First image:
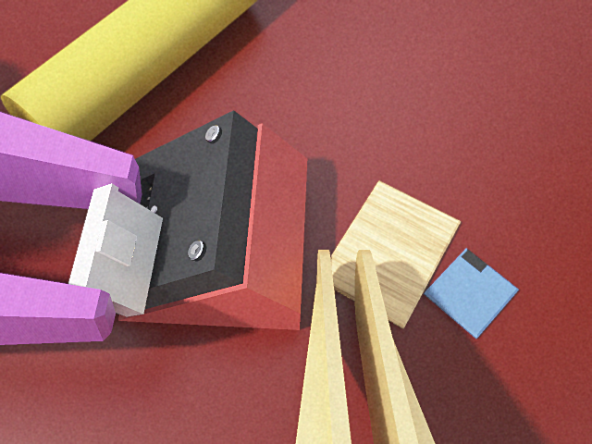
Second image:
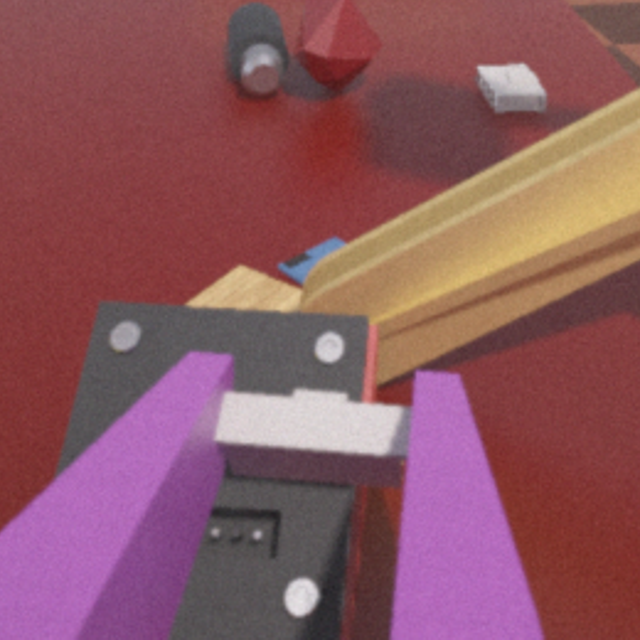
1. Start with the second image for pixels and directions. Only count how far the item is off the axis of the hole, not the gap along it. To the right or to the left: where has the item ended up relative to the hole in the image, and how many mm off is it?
To the right, 17.2 mm
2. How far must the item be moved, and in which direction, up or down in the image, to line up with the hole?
8.5 mm down
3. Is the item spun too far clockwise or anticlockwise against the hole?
clockwise
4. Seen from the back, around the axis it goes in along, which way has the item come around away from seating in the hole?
Clockwise
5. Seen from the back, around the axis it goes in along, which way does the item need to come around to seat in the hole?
Counterclockwise
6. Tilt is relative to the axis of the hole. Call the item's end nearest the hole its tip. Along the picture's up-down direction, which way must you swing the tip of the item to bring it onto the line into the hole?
Upward
